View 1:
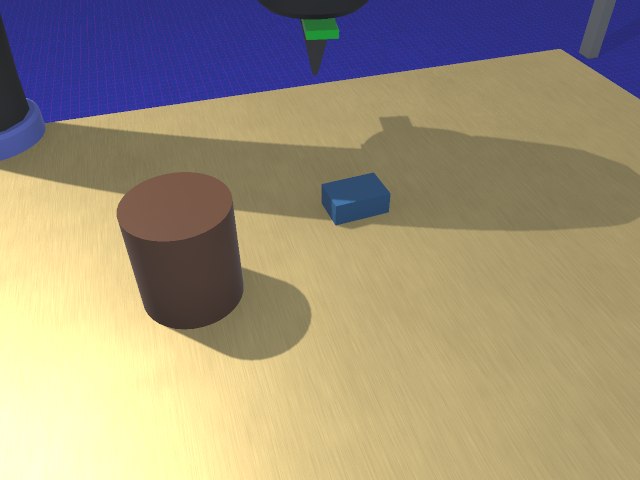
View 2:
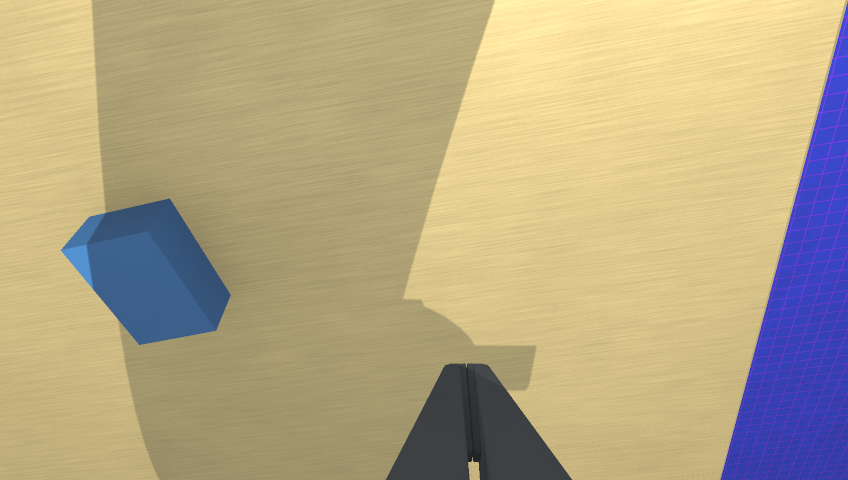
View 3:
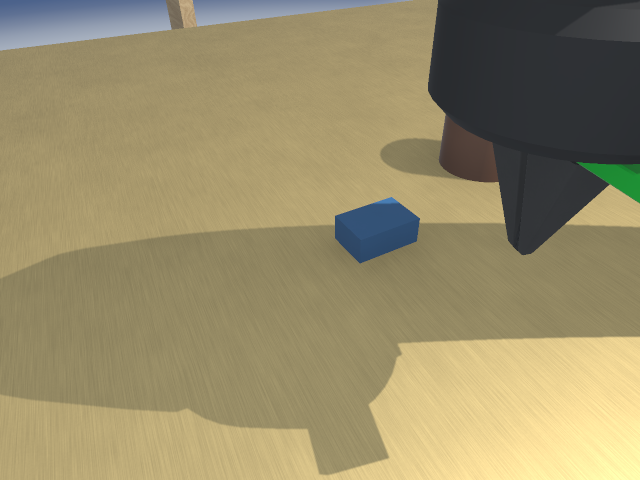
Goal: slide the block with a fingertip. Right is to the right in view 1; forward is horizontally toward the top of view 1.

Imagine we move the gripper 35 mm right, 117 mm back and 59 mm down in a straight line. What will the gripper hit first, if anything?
The block
